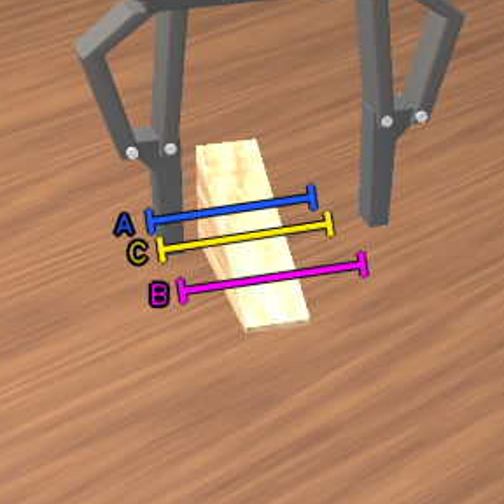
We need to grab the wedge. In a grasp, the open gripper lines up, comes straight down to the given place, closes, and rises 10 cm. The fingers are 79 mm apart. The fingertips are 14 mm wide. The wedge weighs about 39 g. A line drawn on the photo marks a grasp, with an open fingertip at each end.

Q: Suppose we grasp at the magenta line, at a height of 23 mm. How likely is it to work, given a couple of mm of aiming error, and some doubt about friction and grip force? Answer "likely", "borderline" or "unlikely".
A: unlikely
